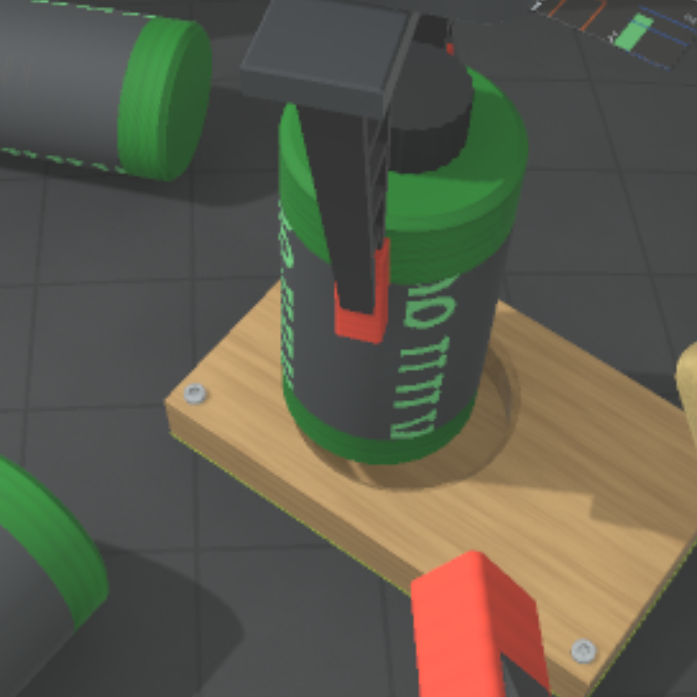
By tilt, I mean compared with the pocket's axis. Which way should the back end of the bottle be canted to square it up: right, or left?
It should be canted left.

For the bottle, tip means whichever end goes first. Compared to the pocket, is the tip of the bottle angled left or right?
Left.

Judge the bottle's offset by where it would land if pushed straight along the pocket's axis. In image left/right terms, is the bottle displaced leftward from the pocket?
Yes
